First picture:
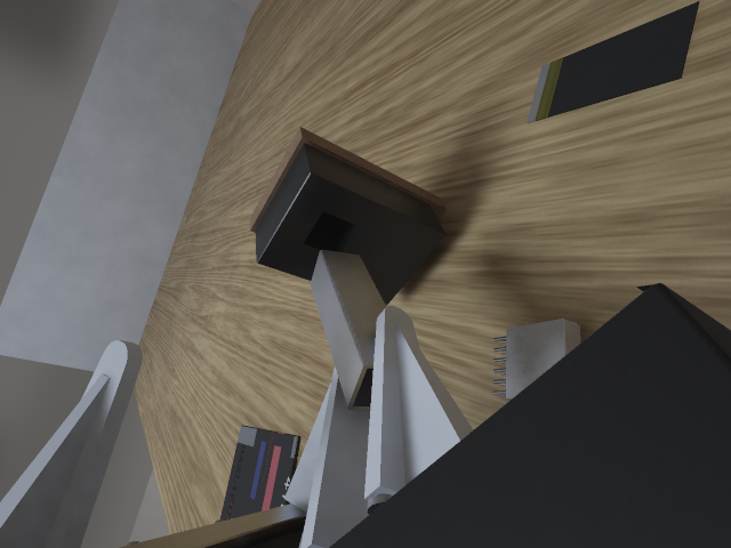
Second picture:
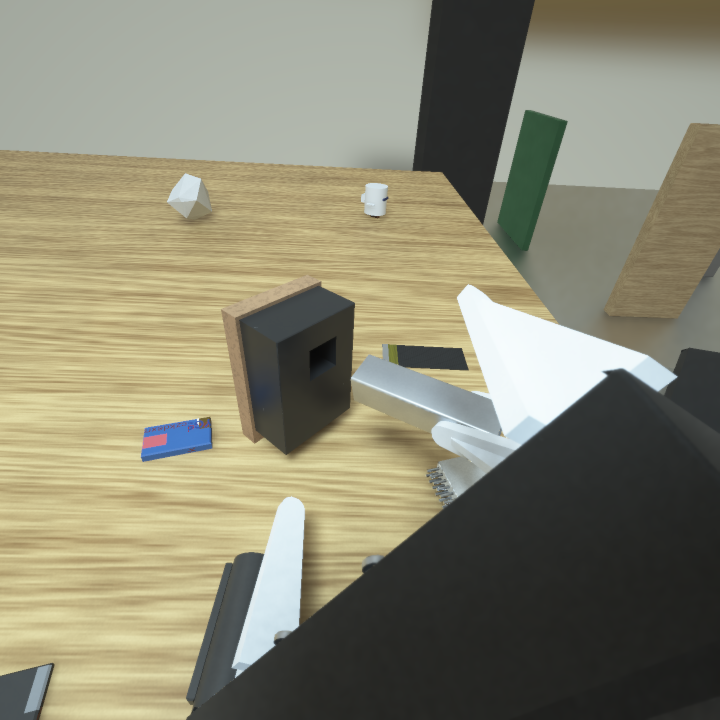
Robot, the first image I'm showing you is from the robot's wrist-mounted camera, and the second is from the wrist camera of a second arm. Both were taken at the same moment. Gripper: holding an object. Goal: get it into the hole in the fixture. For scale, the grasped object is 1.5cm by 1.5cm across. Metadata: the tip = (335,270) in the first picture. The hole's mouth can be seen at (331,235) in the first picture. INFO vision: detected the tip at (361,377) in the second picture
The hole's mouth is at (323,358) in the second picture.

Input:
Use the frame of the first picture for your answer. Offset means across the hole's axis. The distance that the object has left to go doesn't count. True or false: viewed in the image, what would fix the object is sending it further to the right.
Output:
True
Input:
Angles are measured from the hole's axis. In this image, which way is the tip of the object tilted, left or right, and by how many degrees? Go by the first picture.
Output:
Left, 5 degrees
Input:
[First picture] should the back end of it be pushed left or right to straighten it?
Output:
left
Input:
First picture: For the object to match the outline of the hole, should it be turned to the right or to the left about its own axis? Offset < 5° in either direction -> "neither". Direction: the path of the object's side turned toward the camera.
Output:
Right
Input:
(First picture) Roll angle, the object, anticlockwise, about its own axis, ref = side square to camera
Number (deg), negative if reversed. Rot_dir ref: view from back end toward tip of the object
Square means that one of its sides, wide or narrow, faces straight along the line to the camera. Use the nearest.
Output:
-34
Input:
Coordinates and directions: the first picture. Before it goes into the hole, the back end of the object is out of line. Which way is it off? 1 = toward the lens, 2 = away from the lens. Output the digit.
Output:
1
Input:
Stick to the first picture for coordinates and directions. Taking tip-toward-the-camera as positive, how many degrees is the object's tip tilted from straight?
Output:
-8 degrees
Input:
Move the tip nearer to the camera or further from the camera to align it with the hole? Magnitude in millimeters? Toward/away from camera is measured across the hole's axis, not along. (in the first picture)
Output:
Further, 1.4 mm
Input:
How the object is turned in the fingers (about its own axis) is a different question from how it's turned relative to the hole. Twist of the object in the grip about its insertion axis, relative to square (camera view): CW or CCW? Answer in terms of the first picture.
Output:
CCW
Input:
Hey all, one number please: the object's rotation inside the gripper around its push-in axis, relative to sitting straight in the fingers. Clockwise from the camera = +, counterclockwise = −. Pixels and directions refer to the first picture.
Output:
-14°
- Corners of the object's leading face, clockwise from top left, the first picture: (320,249), (361,255), (349,291), (309,286)
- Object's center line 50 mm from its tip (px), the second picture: (480,425)
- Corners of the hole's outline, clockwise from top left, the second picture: (309,351), (336,336), (335,365), (310,381)
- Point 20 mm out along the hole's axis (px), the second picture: (357,378)
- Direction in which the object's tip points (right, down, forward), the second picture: [-0.86, -0.33, 0.40]
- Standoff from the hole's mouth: 22.4 mm
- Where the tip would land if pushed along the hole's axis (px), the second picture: (323,354)
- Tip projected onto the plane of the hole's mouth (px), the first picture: (327,233)
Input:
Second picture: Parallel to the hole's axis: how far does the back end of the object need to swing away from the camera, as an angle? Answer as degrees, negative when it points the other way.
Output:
-6
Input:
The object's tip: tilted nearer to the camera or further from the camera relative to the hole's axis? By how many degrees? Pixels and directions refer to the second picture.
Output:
Nearer, 6°
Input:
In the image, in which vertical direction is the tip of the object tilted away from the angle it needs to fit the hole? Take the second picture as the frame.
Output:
Down
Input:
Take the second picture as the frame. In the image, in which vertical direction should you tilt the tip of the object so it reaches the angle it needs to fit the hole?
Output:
Up
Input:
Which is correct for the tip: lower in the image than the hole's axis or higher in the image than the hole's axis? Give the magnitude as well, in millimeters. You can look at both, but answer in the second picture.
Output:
Higher, 1.5 mm
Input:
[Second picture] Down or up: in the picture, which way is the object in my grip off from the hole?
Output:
up
